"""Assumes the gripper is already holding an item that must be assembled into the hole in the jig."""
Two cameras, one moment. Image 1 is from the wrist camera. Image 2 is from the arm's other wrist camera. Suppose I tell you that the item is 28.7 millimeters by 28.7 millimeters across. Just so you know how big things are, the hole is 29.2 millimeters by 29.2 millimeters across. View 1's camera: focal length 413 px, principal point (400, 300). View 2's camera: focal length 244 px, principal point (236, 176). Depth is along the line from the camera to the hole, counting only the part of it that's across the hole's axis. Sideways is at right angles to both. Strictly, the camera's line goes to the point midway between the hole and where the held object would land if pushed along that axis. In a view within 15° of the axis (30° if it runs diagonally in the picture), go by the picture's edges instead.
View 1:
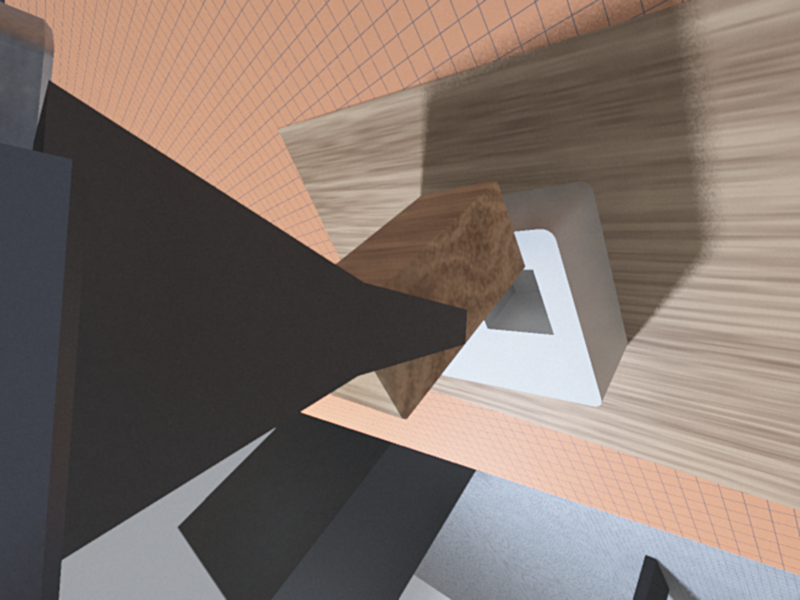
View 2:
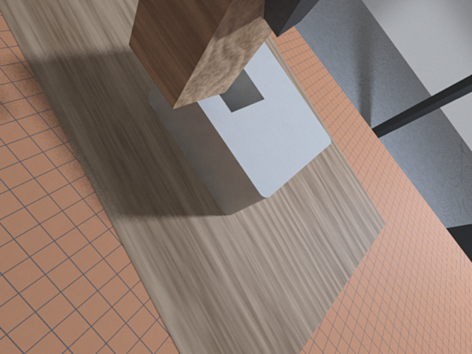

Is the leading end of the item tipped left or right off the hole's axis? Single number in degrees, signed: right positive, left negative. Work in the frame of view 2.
0
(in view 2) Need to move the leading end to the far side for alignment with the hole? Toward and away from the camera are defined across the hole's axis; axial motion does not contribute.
Yes
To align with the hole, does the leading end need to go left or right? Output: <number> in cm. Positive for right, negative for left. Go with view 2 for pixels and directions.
2.24
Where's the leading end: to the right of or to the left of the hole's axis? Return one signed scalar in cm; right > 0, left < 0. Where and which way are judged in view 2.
-2.24
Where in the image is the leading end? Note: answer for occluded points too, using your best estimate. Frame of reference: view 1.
(472, 229)
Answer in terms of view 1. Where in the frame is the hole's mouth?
(507, 302)
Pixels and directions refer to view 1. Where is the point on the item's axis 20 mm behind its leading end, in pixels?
(438, 263)
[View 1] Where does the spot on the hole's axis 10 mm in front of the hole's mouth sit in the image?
(495, 318)
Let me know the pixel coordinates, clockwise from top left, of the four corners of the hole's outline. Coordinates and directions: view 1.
(463, 271), (533, 269), (554, 335), (487, 329)
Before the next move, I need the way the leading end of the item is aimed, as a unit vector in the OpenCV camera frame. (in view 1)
[0.59, -0.59, 0.55]
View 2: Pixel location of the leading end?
(180, 71)
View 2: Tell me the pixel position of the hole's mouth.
(233, 83)
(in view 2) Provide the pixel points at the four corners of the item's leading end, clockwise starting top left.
(130, 47), (187, 41), (222, 92), (172, 108)
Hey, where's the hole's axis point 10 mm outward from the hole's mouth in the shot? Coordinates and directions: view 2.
(244, 70)
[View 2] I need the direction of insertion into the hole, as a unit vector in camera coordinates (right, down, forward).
[-0.52, 0.36, 0.77]
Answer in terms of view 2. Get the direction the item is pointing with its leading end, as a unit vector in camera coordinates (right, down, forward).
[-0.52, 0.36, 0.77]
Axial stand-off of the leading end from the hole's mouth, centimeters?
1.10 cm
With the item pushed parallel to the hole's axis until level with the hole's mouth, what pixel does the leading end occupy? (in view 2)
(172, 89)
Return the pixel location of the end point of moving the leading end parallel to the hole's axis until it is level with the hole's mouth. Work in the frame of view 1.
(488, 212)
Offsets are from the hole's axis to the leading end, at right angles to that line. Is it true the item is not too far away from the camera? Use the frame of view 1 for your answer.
Yes
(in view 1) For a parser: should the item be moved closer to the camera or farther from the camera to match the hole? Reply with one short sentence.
It should be moved farther from the camera.
